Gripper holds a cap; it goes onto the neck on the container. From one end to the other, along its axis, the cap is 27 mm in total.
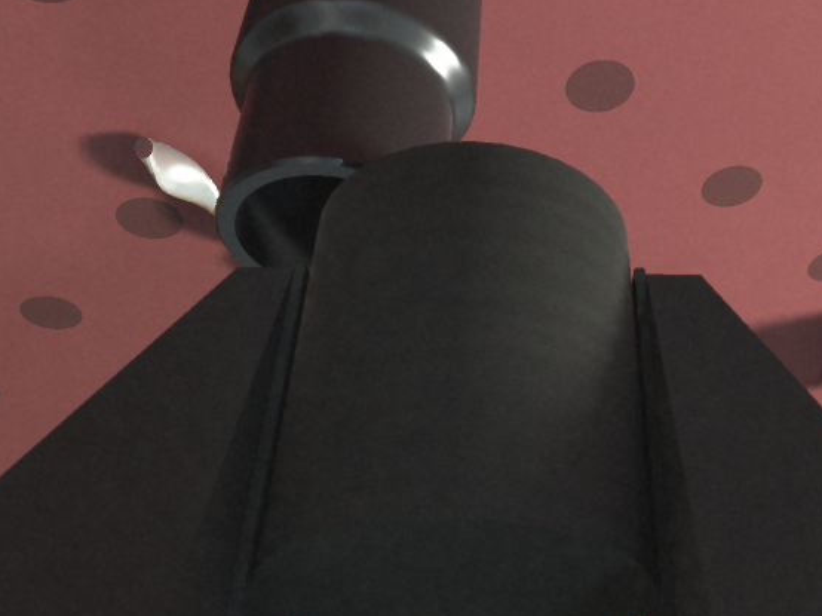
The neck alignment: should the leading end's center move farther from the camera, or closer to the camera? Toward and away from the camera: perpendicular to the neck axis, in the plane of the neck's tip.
farther
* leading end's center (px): [474, 245]
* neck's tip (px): [329, 237]
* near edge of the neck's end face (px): [331, 164]
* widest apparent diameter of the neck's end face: 221 px
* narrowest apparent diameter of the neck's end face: 133 px
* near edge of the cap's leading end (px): [496, 140]
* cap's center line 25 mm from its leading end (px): [457, 558]
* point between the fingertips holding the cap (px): [472, 299]
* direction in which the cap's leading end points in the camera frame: [0.00, -0.76, 0.65]
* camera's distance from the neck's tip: 8.7 cm
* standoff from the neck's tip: 5.9 mm
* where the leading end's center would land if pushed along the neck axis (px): [476, 189]
